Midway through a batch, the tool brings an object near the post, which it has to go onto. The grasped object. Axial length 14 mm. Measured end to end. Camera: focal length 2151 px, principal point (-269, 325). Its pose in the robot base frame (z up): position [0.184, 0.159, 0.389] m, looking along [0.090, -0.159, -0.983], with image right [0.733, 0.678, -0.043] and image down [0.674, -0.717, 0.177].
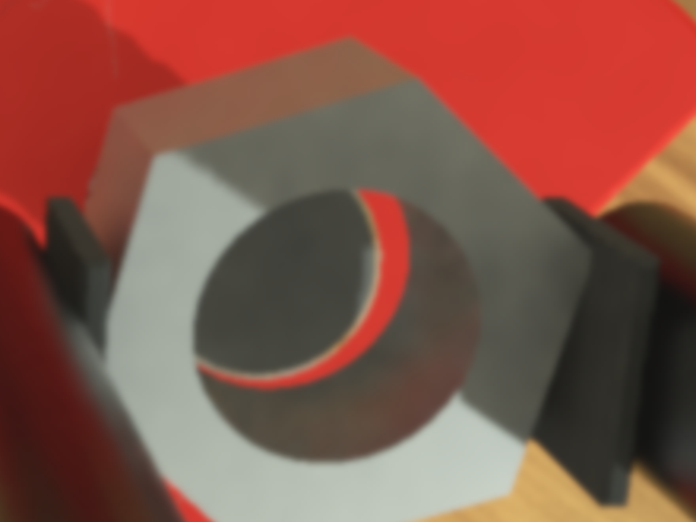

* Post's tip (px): (262, 265)
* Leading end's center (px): (278, 264)
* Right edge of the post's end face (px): (375, 265)
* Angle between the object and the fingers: 0°
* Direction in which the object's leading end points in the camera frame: [0.00, -0.30, 0.95]

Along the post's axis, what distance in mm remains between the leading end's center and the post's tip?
Hard to tell from nearly end-on: probably 0 to 12 mm. A side view would help.
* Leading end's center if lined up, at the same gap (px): (277, 276)
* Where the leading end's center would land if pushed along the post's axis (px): (263, 253)
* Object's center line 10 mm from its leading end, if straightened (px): (313, 289)

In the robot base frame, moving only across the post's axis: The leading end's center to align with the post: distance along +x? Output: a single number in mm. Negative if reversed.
1

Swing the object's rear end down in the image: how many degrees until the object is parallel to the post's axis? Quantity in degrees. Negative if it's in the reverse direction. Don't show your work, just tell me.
-7

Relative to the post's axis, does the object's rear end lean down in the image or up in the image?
Down

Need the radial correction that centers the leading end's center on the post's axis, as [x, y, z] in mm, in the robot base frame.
[0.5, -0.6, 0.0]

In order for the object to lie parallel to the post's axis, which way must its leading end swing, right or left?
Right

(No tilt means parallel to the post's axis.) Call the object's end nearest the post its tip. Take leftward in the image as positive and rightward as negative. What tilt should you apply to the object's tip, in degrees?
-2°

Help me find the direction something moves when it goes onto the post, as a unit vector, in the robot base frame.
[0.00, 0.00, -1.00]

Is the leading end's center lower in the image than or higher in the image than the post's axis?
Higher
